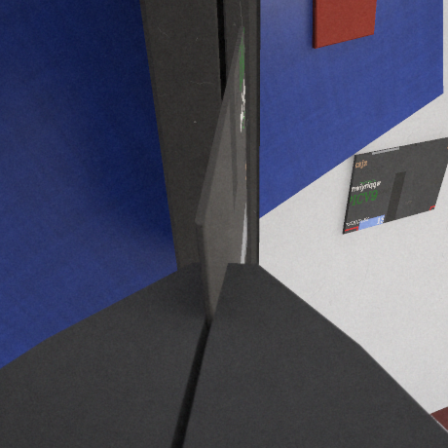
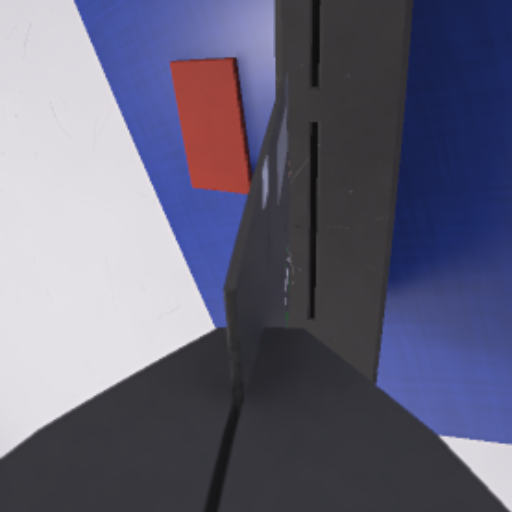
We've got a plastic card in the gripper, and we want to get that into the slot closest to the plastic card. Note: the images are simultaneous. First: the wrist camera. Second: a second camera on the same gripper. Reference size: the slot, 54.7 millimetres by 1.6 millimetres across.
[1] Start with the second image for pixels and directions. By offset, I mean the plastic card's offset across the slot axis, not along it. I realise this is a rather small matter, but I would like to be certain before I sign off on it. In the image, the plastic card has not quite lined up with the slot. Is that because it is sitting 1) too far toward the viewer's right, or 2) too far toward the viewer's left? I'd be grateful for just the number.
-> 2
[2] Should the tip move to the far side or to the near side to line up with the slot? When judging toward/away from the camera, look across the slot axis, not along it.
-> Far side
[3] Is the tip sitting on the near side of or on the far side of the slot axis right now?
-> Near side
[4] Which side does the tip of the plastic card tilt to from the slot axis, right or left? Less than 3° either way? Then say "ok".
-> ok
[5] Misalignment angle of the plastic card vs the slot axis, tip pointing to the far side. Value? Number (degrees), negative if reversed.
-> 3
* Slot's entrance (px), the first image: [223, 79]
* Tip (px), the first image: [244, 147]
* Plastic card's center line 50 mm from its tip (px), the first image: [233, 252]
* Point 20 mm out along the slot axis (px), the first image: [219, 99]
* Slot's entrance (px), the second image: [313, 229]
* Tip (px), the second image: [287, 192]
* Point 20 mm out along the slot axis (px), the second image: [309, 273]
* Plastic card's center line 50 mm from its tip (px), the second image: [271, 319]
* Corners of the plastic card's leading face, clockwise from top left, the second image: [283, 78], [288, 78], [290, 291], [286, 291]
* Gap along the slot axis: 9.4 mm
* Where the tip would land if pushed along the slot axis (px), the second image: [290, 175]
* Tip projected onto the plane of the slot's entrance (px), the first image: [244, 136]
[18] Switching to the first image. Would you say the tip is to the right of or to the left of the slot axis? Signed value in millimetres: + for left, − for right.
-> -5.3
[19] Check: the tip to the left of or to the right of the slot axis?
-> Right
